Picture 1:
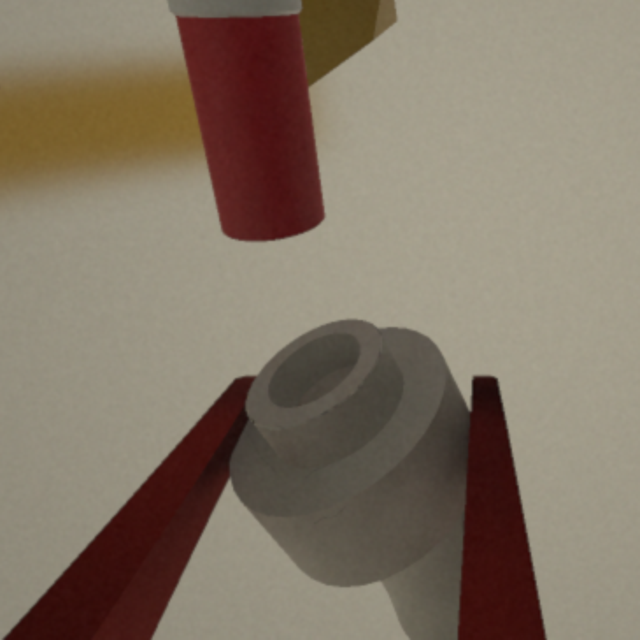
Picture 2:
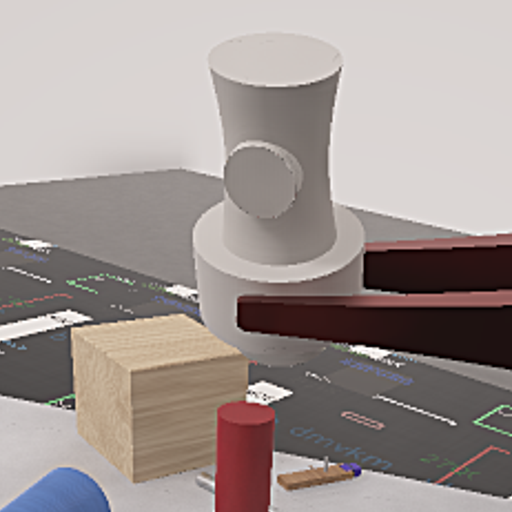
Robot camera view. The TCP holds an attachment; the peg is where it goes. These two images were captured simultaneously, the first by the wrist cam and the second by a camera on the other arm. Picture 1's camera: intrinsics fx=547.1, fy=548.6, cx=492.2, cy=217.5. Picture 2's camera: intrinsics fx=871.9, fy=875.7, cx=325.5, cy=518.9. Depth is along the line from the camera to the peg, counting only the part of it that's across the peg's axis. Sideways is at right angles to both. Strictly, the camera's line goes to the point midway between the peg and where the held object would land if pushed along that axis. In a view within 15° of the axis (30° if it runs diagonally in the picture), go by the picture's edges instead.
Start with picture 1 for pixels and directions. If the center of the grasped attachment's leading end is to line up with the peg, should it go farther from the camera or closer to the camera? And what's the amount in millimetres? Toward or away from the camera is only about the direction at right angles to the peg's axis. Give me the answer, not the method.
farther, 10.8 mm
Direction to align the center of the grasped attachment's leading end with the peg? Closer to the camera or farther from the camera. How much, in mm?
farther, 10.8 mm
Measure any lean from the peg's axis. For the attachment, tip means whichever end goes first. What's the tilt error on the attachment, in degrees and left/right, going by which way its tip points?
19° left
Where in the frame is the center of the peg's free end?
(274, 220)
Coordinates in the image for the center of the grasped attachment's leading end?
(314, 367)
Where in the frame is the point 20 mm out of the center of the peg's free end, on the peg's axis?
(290, 311)
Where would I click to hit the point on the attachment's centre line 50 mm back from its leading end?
(412, 519)
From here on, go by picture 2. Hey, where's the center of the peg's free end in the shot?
(246, 412)
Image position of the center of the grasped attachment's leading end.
(281, 337)
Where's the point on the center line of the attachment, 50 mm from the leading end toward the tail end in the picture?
(277, 172)
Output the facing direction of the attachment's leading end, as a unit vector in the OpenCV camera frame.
[-0.02, 0.67, 0.75]
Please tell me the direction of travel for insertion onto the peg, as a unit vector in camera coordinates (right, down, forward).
[-0.08, 0.86, 0.50]
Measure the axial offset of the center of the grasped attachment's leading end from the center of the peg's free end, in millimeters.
26.7 mm
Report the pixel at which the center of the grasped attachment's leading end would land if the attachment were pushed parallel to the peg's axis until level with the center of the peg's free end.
(276, 422)
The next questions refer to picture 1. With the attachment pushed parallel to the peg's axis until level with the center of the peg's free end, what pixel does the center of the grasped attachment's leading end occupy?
(294, 241)
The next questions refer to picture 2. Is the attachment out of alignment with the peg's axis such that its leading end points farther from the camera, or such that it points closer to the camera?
farther
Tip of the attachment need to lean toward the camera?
Yes
